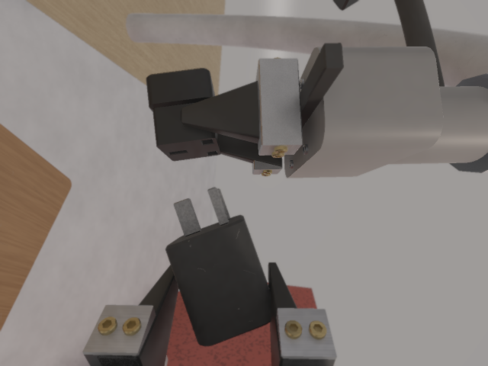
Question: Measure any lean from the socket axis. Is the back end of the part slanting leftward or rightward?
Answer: It slants rightward.
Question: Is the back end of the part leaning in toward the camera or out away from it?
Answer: away
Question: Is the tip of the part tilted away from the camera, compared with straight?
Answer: No
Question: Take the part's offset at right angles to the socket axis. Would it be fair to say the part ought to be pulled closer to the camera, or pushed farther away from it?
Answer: pushed
